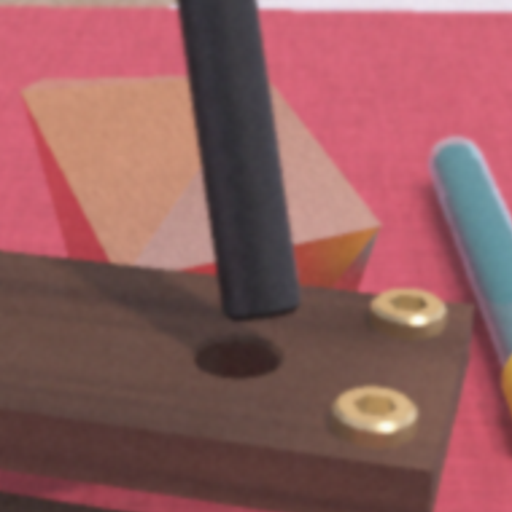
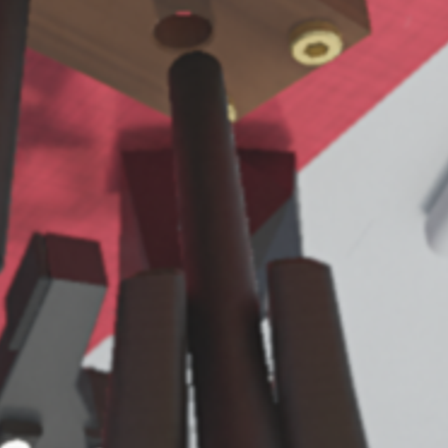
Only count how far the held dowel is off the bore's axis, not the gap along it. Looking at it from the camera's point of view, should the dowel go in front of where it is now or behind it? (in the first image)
behind
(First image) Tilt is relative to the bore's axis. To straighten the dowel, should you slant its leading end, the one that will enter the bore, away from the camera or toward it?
away
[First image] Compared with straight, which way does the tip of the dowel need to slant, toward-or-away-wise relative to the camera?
Away from the camera
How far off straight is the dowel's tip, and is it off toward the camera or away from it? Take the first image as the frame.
19.9°, toward the camera
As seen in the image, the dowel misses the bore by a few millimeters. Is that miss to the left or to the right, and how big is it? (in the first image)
To the right, 2.2 mm
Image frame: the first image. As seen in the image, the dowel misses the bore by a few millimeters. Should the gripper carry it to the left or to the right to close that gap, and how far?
To the left, 2.2 mm
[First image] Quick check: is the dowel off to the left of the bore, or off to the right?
It's off to the right.
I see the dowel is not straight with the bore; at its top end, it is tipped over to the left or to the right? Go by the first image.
It is tipped to the left.
